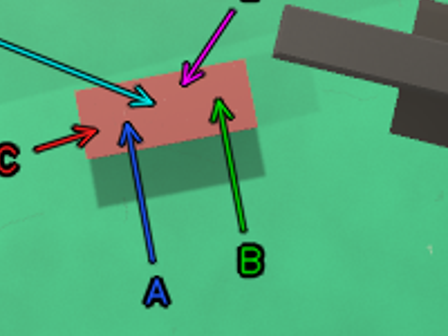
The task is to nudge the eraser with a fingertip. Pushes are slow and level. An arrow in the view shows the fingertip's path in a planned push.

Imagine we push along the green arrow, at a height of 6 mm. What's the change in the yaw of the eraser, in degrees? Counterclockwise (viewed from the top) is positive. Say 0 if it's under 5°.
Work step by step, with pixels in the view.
The push goes from [243, 230] to [218, 101].
In the view, it goes mostly up.
The center of mass is at [166, 109].
The push's line passes right of the center of mass.
Pushing up, right of the center of mass, turns it counterclockwise.
Answer: 31
